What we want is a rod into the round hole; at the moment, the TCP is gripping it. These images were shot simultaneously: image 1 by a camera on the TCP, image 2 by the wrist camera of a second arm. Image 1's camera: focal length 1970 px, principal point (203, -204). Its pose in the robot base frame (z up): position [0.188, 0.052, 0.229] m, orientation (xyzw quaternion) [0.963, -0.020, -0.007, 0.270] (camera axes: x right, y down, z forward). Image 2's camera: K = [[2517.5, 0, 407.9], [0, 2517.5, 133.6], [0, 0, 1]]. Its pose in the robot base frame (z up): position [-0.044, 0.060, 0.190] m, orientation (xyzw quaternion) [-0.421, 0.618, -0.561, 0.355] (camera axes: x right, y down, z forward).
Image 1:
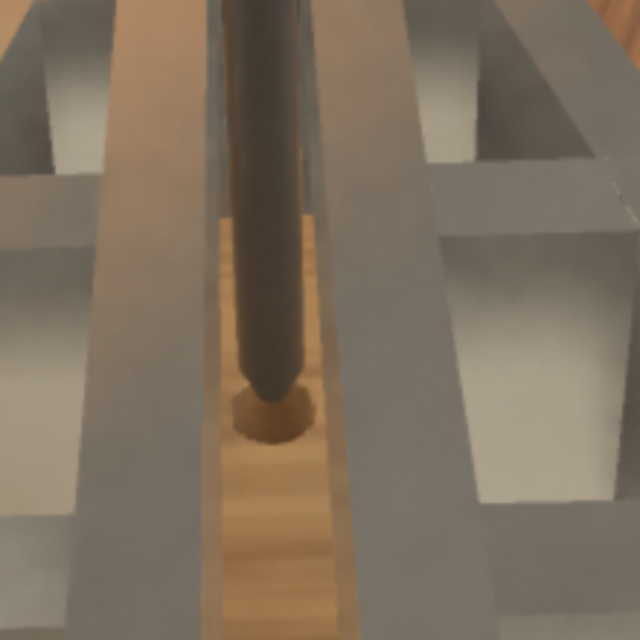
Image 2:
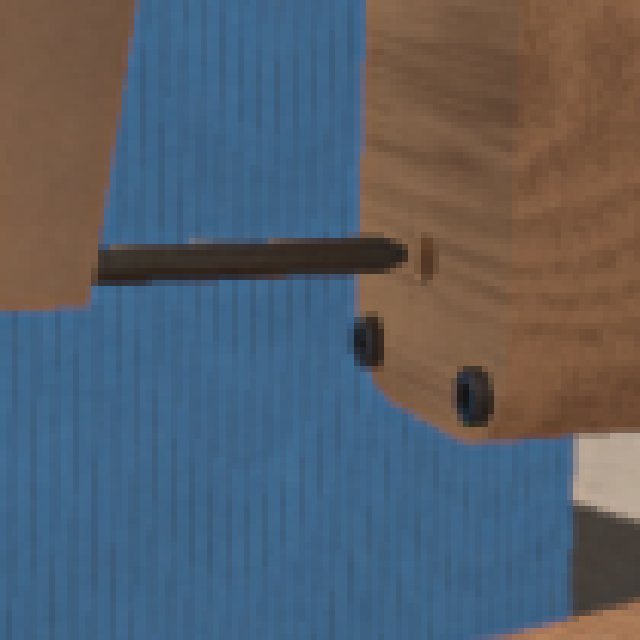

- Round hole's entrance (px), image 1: (272, 409)
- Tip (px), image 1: (272, 389)
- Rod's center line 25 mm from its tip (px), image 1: (260, 61)
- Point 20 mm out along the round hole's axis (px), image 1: (263, 160)
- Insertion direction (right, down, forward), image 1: [0.04, 0.85, 0.52]
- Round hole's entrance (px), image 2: (425, 258)
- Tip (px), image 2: (403, 253)
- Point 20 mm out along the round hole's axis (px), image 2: (239, 265)
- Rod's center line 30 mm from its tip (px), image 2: (119, 265)
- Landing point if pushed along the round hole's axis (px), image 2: (425, 252)
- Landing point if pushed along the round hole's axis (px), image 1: (273, 416)
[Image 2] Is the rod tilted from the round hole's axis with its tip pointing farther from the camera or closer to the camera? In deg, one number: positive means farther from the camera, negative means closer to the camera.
0.0
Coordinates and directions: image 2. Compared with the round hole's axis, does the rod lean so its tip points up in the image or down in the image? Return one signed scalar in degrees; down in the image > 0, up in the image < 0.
-0.2
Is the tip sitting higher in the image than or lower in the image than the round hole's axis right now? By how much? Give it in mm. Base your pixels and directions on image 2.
Higher, 0.5 mm
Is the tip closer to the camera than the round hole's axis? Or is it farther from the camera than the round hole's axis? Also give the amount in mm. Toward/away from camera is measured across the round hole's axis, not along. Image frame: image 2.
Closer, 0.1 mm
